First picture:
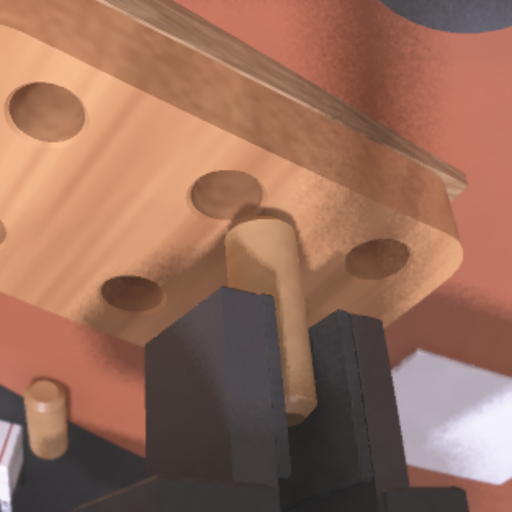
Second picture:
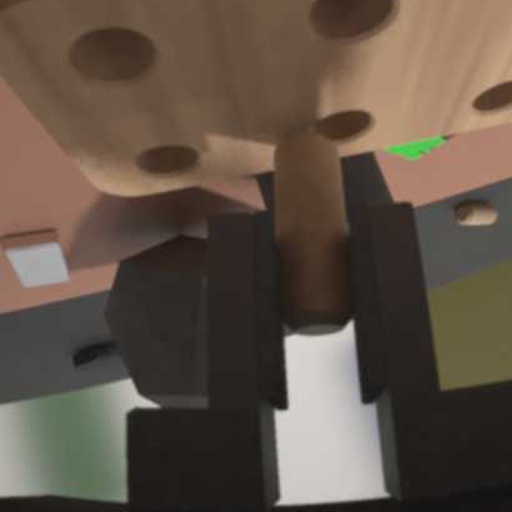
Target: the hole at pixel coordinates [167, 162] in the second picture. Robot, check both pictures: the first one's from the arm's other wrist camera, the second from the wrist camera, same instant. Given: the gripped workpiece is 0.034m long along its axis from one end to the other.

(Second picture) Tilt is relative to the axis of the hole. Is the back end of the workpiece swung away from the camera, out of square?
No
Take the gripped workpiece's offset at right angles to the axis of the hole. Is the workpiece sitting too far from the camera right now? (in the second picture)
No
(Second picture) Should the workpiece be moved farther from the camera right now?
Yes
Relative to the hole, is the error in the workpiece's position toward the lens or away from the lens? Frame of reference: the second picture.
Toward the lens
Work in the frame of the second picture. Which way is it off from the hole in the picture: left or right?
Right
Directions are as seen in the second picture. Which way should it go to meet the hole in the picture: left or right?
Left
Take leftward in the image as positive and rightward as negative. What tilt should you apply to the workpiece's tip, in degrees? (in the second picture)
9°
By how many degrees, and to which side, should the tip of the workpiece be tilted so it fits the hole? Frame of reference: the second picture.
9° to the left
